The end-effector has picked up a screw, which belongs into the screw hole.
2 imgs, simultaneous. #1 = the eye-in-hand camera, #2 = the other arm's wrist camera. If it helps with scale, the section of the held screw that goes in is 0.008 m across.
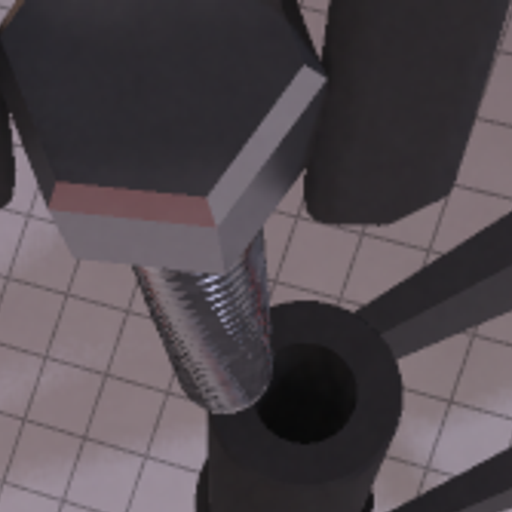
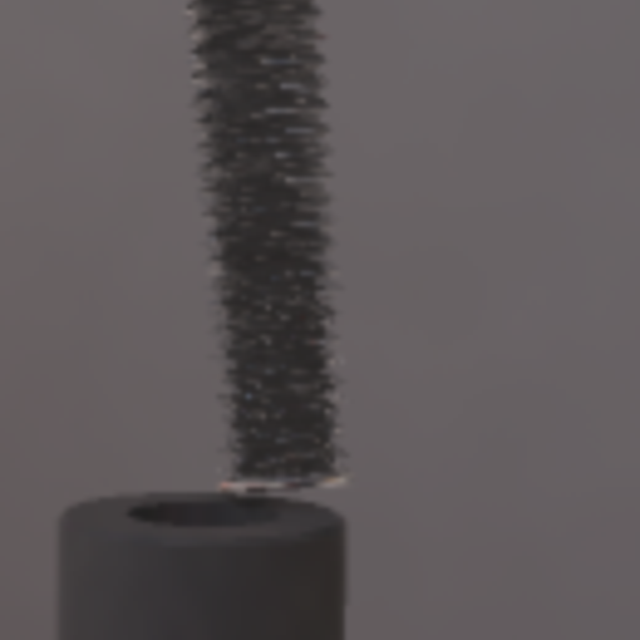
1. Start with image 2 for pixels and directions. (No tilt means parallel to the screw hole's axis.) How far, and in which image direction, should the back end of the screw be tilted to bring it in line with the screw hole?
5° to the right

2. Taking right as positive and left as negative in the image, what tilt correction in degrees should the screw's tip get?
-5°

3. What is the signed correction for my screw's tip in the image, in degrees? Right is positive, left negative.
-5°

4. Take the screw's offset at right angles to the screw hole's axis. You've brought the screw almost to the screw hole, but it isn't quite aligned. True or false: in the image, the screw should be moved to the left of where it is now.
True

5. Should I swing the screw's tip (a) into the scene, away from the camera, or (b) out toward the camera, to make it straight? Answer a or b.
a

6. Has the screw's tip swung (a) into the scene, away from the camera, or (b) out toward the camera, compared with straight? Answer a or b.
b

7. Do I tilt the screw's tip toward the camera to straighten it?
No.

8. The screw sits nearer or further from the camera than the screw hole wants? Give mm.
Further, 4.8 mm.

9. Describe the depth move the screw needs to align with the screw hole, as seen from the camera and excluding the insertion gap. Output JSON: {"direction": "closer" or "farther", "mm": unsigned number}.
{"direction": "closer", "mm": 4.8}
